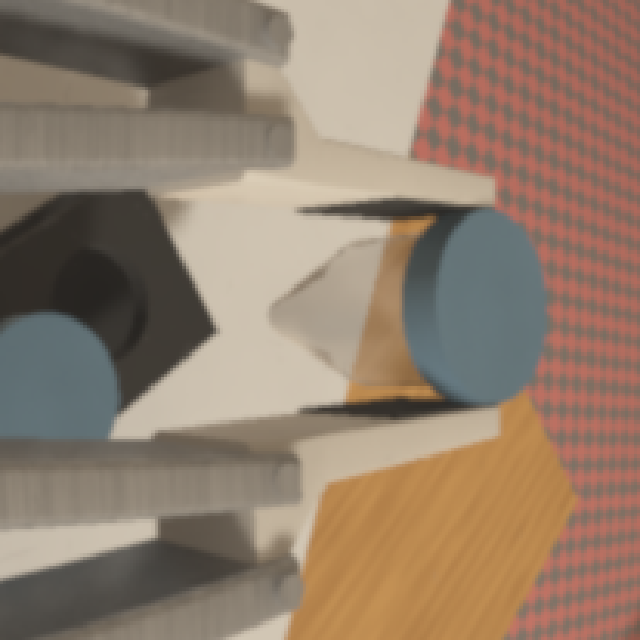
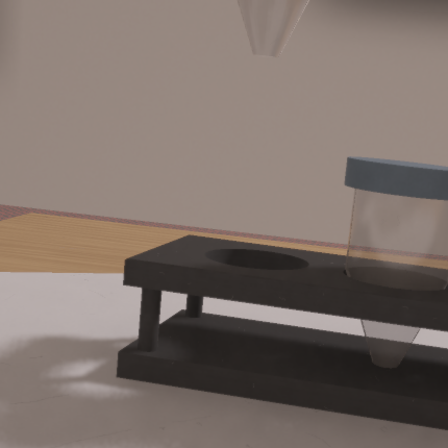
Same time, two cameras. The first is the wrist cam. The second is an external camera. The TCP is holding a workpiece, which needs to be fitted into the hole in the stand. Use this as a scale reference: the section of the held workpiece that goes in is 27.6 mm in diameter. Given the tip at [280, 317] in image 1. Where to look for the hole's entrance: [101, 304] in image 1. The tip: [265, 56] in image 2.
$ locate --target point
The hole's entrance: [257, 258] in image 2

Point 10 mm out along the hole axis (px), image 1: [124, 302]
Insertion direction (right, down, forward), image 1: [-0.78, 0.05, 0.63]
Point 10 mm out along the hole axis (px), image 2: [260, 222]
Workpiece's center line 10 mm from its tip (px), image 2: [269, 18]
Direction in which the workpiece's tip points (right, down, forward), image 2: [-0.11, 0.98, 0.16]
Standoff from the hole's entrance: 53.8 mm
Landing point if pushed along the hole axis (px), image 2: [246, 251]
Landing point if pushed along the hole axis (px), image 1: [132, 324]
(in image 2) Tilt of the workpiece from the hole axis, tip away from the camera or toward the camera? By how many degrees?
0.0 degrees
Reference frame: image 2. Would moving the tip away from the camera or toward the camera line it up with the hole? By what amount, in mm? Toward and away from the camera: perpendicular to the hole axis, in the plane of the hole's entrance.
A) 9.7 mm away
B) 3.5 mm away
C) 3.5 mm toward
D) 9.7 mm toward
D
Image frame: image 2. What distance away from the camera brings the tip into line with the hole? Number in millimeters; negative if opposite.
-9.7
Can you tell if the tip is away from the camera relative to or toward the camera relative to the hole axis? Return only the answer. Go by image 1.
Away
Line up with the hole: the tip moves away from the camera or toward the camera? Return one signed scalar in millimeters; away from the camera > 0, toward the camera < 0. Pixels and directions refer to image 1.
-8.7
